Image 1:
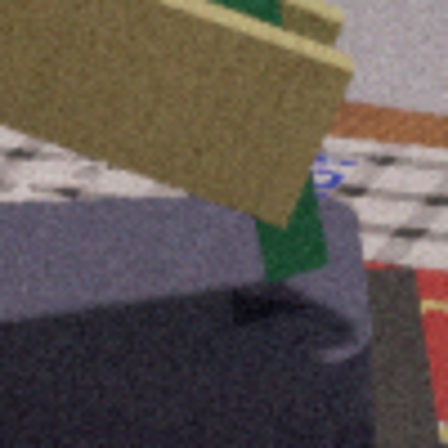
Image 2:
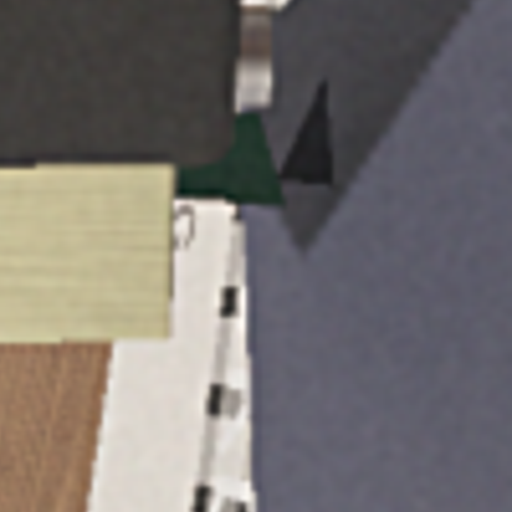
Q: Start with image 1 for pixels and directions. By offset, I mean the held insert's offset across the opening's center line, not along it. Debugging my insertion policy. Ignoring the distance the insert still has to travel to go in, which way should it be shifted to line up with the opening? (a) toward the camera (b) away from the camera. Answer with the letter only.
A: a
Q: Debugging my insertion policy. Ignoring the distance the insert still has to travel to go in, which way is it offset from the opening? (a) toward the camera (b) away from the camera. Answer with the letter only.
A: b
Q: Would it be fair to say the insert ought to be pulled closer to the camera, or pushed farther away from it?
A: pulled
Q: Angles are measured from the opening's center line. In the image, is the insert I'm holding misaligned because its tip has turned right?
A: Yes
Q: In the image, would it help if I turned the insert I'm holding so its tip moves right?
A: No
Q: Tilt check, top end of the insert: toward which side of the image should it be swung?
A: Right
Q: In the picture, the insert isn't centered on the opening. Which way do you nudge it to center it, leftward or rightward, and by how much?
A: Leftward, 3.7 mm
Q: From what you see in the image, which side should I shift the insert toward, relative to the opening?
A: The left
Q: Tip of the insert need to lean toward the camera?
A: No
